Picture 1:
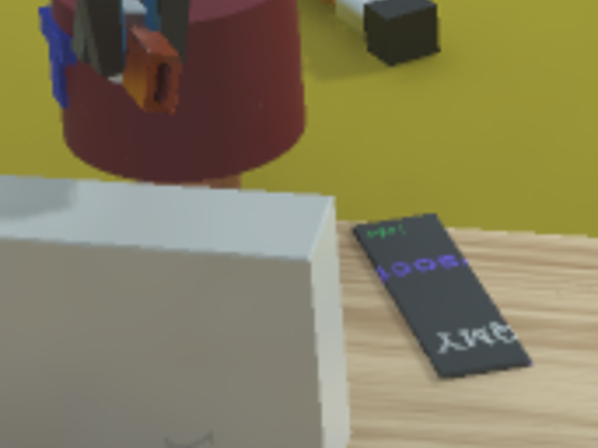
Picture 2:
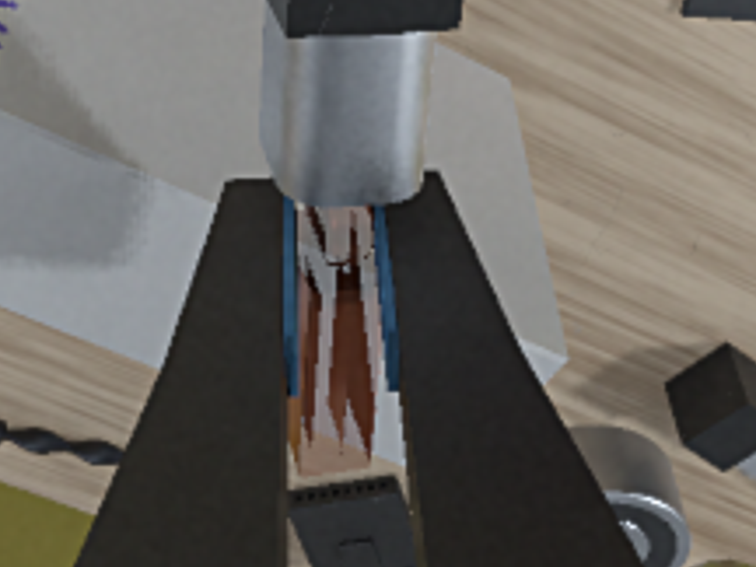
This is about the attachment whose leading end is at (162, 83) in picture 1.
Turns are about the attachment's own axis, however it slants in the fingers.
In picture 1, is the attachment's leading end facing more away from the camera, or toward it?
Toward
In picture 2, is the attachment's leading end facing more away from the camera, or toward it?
Away
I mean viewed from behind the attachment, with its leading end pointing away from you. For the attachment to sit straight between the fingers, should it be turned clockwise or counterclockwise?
Clockwise
